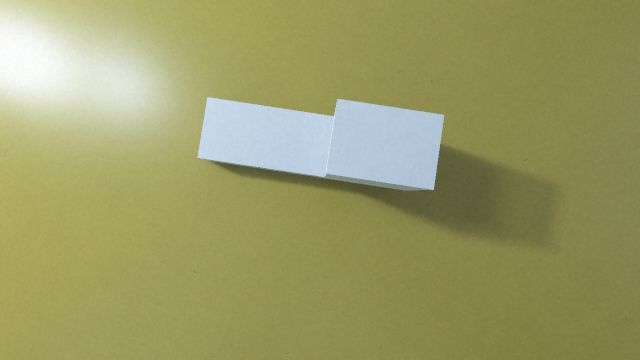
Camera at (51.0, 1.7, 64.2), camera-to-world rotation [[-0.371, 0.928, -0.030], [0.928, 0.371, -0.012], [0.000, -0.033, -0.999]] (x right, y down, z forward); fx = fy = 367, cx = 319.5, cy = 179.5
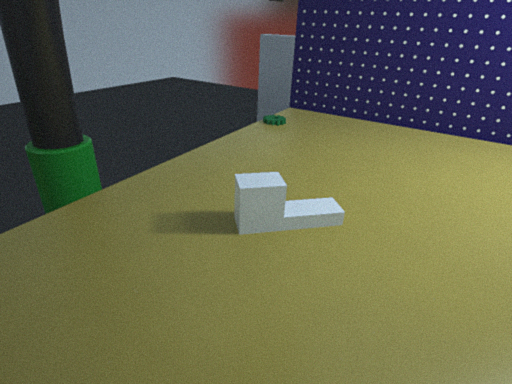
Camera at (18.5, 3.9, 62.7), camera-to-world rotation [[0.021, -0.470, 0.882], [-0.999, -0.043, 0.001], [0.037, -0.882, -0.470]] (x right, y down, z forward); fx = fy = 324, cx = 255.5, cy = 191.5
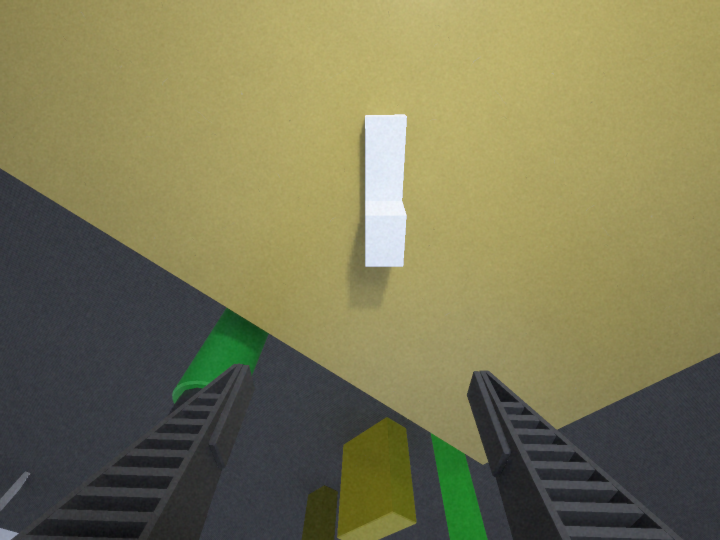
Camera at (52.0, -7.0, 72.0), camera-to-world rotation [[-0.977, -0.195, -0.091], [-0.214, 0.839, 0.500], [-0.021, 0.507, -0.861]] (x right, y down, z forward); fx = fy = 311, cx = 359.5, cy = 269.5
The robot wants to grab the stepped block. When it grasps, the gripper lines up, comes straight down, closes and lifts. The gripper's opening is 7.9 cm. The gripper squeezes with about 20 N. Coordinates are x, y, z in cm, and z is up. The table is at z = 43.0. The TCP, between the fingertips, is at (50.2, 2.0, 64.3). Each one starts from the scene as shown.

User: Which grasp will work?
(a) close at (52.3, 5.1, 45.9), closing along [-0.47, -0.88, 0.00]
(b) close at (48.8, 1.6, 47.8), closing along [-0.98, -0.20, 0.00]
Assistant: (b)

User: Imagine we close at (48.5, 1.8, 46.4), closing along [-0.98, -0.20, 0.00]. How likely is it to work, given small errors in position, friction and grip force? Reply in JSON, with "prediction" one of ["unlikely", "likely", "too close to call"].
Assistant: {"prediction": "likely"}
